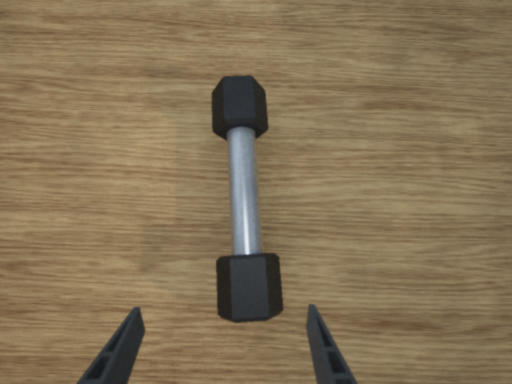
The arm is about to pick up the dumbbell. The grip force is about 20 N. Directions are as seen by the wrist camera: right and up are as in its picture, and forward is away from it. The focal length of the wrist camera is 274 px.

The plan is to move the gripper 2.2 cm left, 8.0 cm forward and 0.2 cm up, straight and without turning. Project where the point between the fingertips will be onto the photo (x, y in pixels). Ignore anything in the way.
[206, 263]

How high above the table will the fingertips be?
3.5 cm

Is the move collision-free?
No.

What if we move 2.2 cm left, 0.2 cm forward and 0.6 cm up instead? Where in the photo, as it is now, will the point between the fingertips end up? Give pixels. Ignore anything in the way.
[174, 301]

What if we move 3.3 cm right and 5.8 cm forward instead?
[289, 274]

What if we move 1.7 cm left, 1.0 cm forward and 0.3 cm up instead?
[189, 299]

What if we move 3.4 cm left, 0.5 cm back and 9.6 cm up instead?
[138, 77]

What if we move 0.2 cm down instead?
[225, 323]

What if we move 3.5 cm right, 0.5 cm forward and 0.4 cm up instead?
[307, 303]

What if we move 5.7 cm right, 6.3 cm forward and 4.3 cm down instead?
[325, 339]
